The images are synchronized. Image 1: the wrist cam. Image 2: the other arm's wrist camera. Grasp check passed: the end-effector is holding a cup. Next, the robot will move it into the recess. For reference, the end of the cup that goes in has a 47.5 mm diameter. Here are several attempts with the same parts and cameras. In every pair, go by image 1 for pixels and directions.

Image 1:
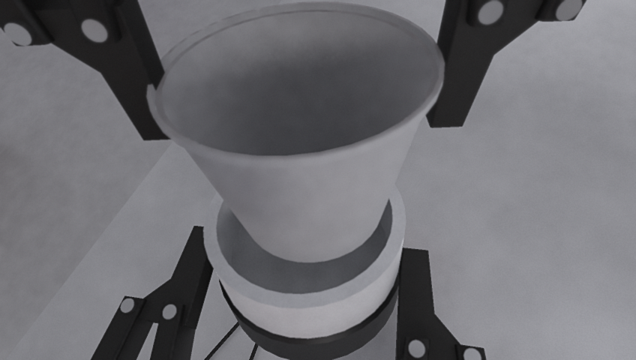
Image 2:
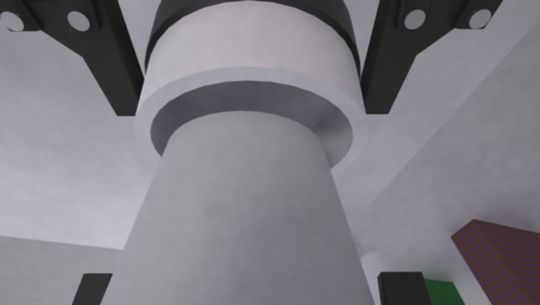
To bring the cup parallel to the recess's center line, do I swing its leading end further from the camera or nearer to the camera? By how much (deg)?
0°
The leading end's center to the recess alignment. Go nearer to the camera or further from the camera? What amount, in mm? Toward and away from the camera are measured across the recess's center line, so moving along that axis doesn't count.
nearer, 3 mm
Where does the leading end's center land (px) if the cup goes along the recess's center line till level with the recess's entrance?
x=312, y=202

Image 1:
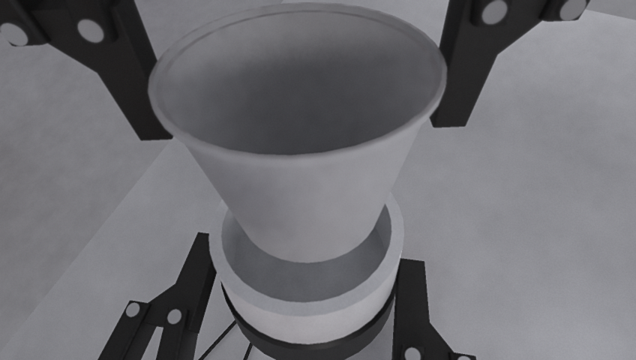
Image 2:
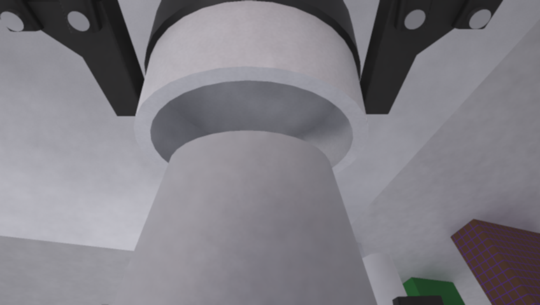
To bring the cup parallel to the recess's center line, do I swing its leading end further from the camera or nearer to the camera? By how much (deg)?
0°
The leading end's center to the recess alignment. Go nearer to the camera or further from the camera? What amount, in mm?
nearer, 3 mm
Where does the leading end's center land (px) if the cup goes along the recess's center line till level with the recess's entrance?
x=310, y=214

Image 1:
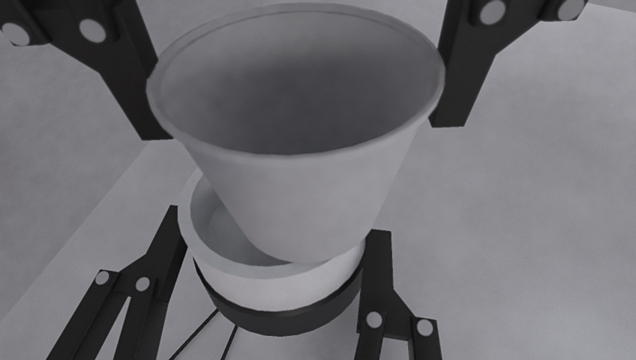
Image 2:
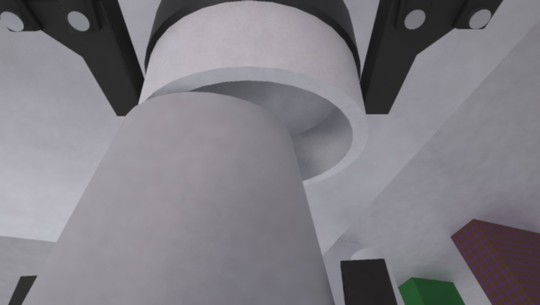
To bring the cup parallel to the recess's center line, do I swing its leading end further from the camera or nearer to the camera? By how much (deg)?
0°
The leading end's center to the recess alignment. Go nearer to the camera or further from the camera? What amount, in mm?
further, 7 mm
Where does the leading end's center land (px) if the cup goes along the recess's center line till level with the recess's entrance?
x=307, y=203
